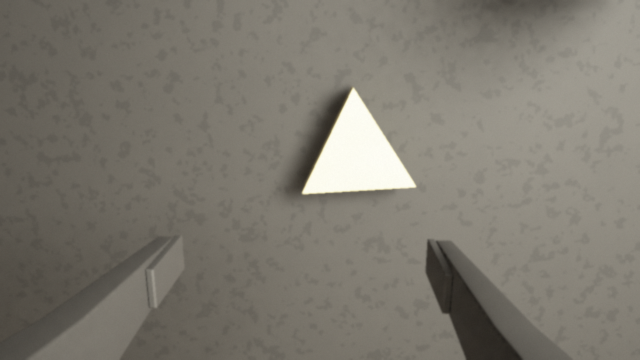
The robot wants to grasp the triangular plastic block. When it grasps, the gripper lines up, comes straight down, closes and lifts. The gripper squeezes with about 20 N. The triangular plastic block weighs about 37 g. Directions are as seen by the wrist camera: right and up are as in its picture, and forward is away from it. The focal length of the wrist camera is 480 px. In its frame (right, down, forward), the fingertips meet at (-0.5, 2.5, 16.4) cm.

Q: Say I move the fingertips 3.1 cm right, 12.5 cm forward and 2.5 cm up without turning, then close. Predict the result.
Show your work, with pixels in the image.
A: Open fingertips: (293, 180) and (431, 181)
Their height above the table: 0.8 cm
Way in: clear.
The fingers overlap it by 1.4 cm from their tips.
Width at the pads: 6.4 cm
Once gripped, the pads press on it head-on.
Weight: about 37 g
Center of mass: (356, 153), 1.8 cm horizontally from the middle of where it's gripped
The pads can hold that.
Answer: It's held firmly, and lifts cleanly.
